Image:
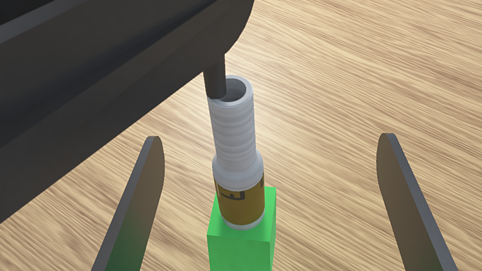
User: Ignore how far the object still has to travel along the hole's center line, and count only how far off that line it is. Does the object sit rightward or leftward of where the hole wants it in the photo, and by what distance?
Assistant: Leftward, 3.4 mm

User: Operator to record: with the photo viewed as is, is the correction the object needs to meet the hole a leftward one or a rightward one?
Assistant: Rightward
